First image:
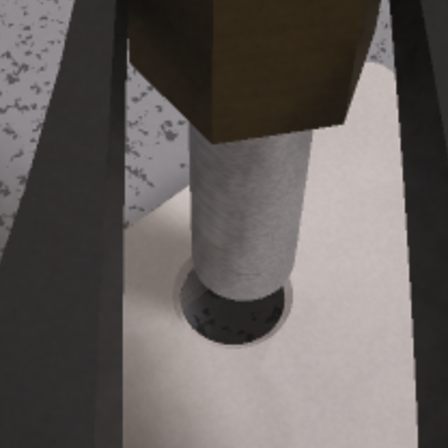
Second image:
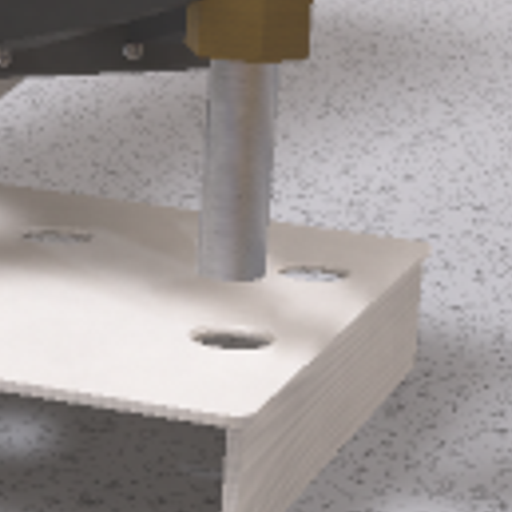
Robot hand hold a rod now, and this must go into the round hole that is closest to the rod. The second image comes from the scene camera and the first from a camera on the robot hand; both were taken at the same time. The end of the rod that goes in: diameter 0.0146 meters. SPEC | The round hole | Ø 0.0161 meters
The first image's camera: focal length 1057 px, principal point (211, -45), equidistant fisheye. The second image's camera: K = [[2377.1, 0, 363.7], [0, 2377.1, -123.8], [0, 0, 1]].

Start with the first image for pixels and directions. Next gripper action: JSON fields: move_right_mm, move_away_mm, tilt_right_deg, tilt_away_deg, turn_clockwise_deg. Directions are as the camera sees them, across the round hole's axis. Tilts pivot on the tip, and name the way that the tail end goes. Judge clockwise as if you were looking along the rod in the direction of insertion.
{"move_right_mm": -1.3, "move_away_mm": 0.3, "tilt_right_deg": 0, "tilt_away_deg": 0, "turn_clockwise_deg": 0}
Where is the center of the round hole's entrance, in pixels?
(232, 294)
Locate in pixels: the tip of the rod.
(243, 254)
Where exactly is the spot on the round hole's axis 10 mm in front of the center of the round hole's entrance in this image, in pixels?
(234, 264)
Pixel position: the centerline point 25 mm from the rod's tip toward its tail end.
(249, 158)
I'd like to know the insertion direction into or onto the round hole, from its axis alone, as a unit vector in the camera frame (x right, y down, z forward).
[0.00, 0.70, 0.72]
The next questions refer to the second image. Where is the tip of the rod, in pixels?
(230, 272)
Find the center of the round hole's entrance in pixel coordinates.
(231, 336)
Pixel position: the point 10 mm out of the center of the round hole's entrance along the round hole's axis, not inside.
(235, 289)
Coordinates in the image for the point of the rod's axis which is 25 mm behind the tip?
(238, 153)
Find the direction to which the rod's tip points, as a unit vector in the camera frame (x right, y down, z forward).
[-0.08, 0.99, 0.09]
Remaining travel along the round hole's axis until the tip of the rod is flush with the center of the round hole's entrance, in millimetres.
13.7 mm
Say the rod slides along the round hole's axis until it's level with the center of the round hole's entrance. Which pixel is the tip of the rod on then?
(225, 336)
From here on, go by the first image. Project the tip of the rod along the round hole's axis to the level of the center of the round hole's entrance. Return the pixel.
(241, 296)
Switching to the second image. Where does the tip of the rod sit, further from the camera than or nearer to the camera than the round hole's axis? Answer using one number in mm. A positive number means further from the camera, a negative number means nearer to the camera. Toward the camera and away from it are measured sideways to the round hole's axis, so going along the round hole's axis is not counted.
-0.4
